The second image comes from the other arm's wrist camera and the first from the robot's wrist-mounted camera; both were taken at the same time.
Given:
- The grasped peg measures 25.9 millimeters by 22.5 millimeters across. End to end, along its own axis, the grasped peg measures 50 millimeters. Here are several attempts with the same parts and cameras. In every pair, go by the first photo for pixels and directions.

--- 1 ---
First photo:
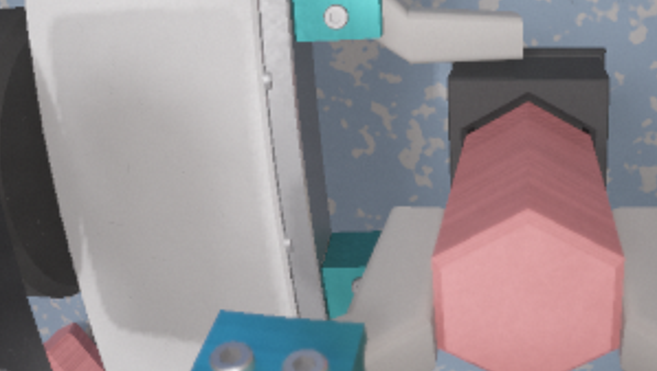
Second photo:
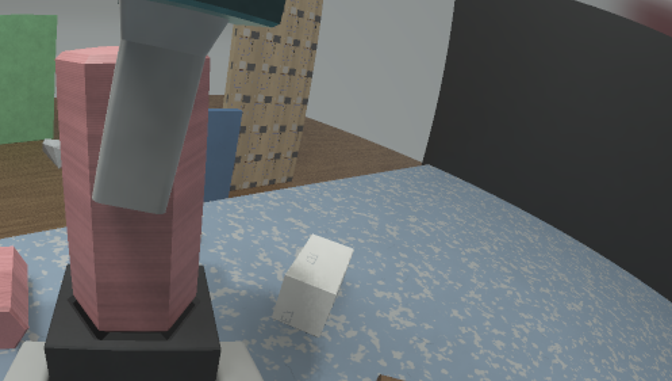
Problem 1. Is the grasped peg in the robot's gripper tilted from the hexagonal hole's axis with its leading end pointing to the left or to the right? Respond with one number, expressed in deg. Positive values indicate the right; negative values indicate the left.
0

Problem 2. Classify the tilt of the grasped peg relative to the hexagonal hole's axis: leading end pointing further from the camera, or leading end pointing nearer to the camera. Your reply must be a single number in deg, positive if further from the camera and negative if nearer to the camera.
0

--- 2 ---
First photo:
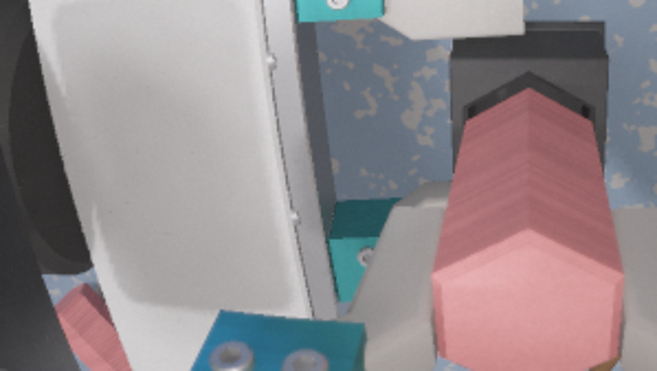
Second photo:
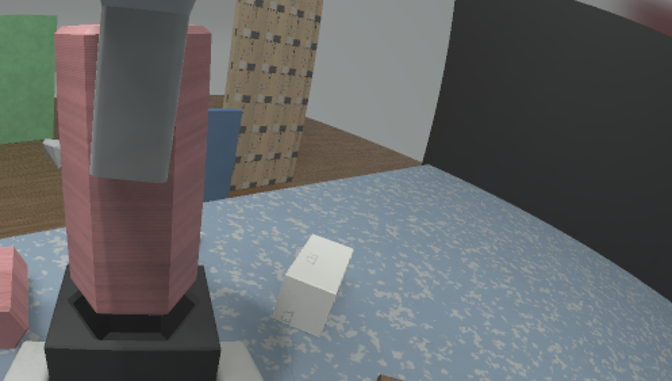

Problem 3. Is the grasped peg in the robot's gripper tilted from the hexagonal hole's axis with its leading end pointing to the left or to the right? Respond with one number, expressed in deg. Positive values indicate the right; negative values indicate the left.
0

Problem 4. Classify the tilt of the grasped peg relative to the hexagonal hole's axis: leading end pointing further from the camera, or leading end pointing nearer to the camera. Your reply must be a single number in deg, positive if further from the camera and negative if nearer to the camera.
0

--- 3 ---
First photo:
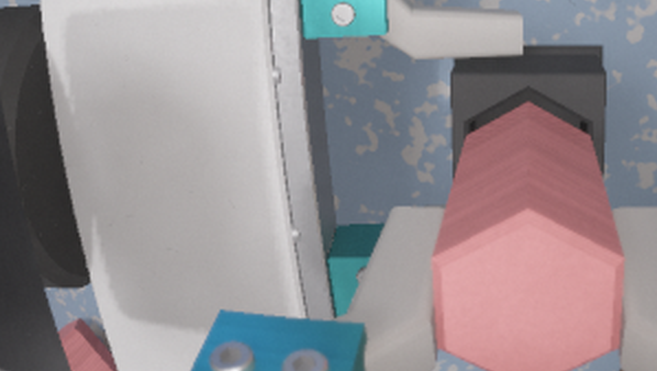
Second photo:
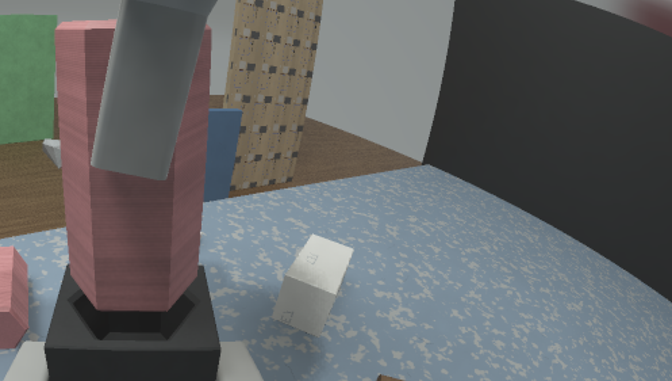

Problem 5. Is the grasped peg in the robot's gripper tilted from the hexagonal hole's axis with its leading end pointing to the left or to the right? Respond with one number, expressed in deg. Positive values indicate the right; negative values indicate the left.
0

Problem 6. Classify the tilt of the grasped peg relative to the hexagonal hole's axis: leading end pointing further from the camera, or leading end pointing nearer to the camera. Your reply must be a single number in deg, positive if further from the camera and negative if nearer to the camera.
0

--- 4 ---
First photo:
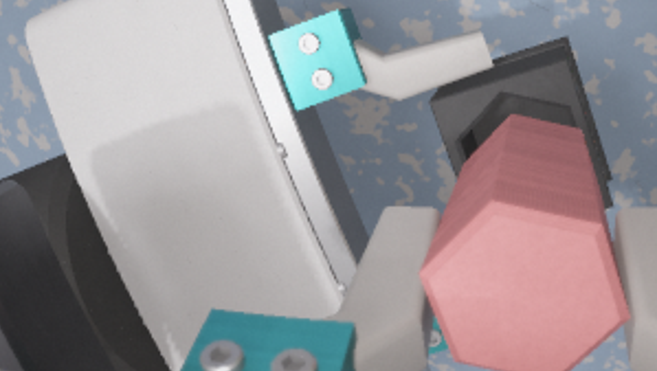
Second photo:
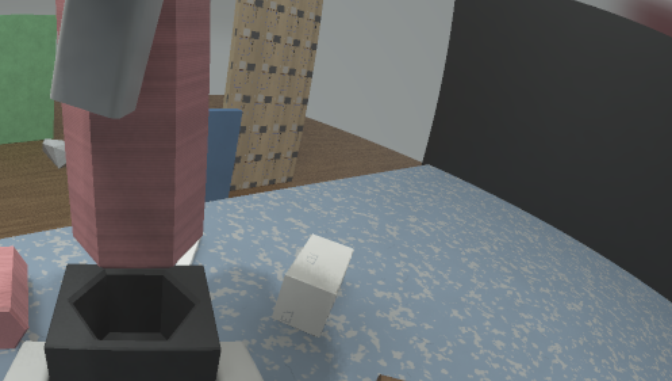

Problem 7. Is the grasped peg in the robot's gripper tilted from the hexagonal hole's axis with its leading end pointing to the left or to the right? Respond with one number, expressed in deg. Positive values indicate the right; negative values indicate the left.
+1

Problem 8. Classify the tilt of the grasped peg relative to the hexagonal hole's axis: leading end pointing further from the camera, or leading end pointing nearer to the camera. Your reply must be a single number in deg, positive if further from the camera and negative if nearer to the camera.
+1

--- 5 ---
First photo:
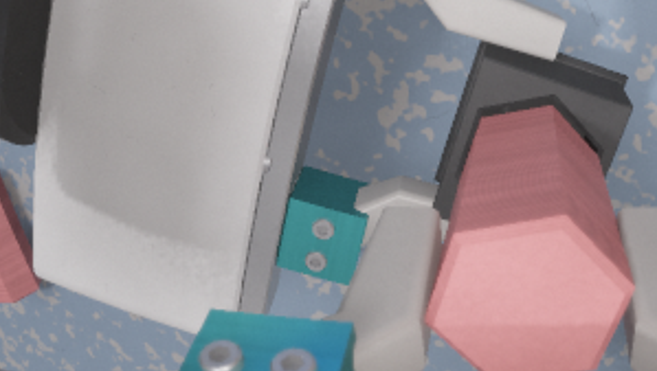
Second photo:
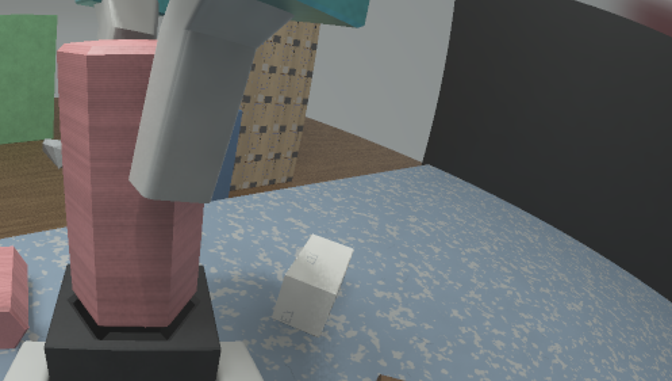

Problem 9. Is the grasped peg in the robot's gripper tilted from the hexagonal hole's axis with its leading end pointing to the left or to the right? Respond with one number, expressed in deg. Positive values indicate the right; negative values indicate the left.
0

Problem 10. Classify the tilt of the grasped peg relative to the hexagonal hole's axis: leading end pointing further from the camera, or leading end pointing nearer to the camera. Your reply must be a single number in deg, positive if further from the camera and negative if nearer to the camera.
0

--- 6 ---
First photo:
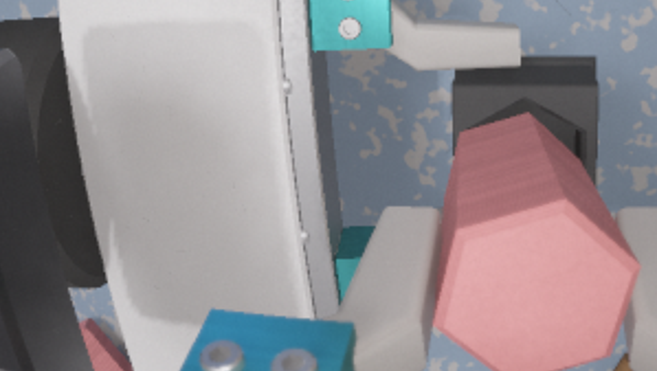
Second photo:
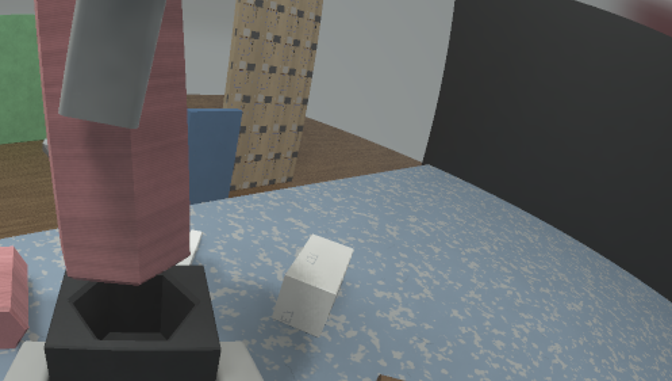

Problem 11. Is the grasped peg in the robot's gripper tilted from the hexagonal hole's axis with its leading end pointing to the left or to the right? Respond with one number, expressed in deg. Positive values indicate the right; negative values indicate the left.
-5

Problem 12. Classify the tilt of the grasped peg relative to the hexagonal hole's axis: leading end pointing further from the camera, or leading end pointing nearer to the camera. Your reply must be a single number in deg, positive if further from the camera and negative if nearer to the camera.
+4
